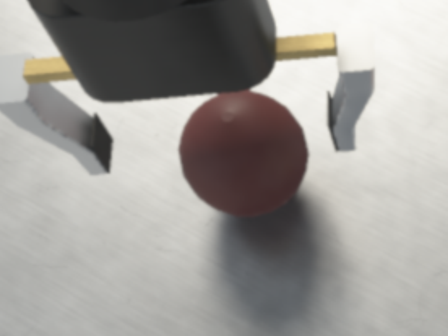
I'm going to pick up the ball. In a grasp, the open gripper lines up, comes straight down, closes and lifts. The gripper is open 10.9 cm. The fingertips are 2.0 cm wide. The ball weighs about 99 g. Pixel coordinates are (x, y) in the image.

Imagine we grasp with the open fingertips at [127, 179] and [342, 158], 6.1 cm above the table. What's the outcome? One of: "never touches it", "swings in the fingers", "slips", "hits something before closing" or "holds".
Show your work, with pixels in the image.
Way in: clear.
The fingers overlap it by 0.2 cm from their tips.
They meet a corner or a slope.
That's too steep for friction to hold.
Answer: slips
